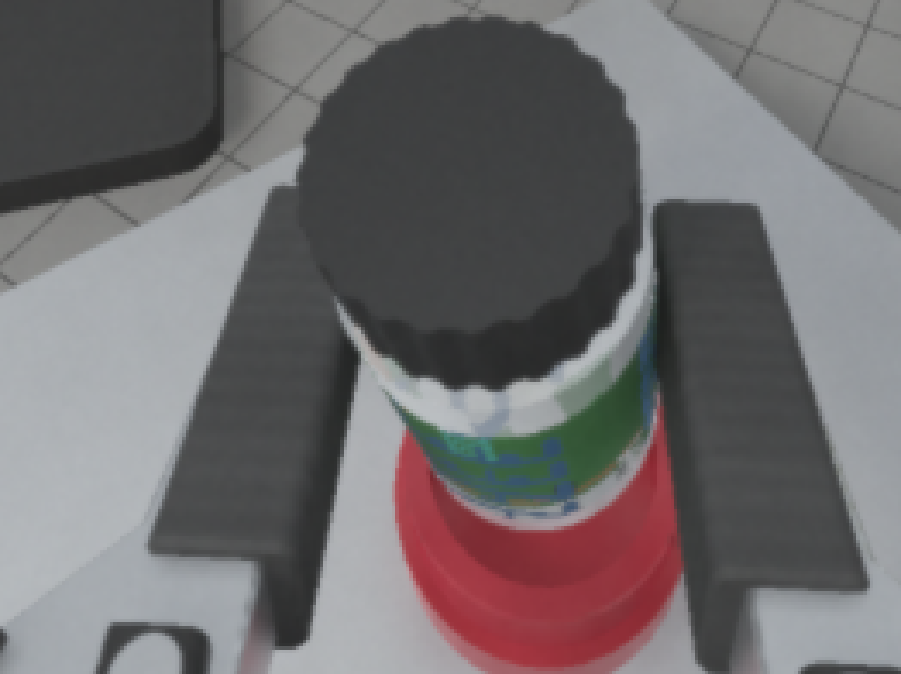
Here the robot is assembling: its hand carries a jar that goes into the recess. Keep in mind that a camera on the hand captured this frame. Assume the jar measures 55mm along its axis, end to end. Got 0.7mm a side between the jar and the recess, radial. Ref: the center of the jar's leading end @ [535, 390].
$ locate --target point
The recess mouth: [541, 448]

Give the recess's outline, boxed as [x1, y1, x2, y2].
[428, 335, 657, 586]
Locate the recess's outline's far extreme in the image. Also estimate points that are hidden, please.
[540, 335]
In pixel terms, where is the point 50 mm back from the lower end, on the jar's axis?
[474, 185]
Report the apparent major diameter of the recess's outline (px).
253 px
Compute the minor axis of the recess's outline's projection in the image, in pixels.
227 px
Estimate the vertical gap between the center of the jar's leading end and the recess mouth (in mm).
18.9 mm
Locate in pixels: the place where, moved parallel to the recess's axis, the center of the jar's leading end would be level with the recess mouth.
[537, 454]
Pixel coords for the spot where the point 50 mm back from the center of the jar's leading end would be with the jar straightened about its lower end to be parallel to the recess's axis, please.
[531, 130]
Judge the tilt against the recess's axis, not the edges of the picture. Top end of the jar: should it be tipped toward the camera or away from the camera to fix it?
away
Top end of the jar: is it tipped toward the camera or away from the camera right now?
toward
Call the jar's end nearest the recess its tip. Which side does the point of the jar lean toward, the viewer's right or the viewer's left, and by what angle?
The viewer's right, 6°
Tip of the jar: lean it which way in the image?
Left
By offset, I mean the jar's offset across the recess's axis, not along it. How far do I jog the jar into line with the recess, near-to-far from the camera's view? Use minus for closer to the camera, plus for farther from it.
+0.7 mm
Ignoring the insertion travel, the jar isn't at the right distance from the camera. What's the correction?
Move it farther from the camera.
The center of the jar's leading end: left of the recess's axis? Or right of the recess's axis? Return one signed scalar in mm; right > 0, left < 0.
-0.6
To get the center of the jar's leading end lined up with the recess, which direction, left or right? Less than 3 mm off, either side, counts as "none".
none
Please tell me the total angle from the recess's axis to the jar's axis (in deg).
8 deg
